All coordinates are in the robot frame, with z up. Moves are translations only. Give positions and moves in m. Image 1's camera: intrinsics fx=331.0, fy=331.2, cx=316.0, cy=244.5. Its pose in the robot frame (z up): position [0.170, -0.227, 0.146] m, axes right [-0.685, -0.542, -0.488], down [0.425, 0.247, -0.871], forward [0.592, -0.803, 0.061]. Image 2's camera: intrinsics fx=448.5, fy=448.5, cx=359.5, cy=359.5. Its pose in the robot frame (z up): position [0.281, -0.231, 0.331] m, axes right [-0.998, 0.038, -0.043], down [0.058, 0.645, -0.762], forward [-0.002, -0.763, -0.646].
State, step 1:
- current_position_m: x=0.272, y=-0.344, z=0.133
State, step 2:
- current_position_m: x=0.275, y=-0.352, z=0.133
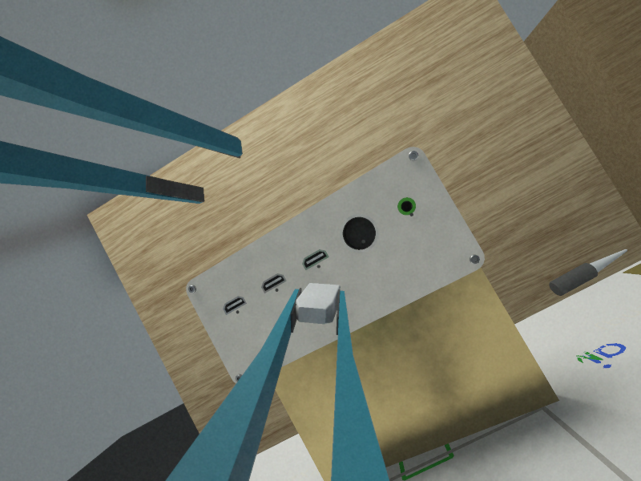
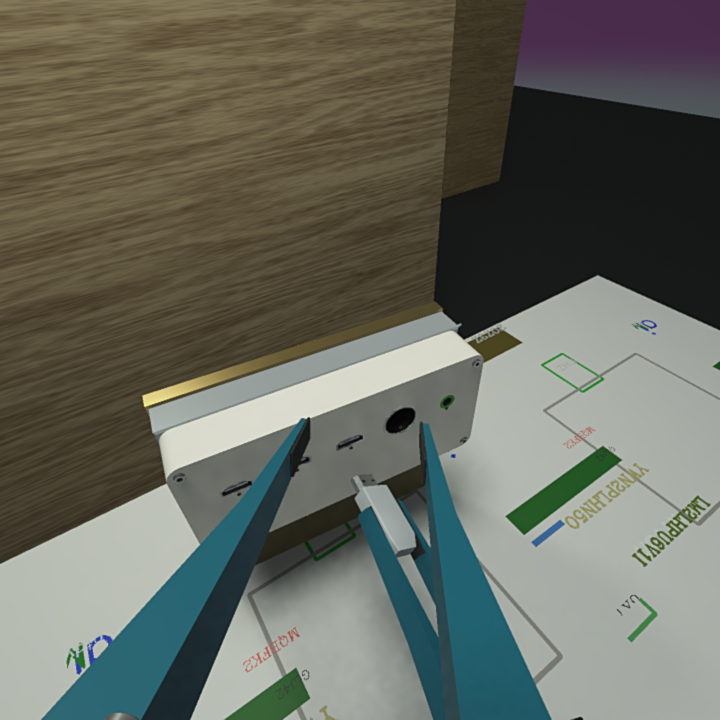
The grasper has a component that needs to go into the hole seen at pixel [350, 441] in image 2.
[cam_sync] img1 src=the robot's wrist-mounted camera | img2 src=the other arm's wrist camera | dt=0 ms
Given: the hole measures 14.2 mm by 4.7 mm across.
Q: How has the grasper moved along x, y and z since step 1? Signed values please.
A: x=0.003, y=-0.008, z=0.000
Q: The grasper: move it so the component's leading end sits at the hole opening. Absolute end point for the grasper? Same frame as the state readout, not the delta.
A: x=0.280, y=-0.362, z=0.150
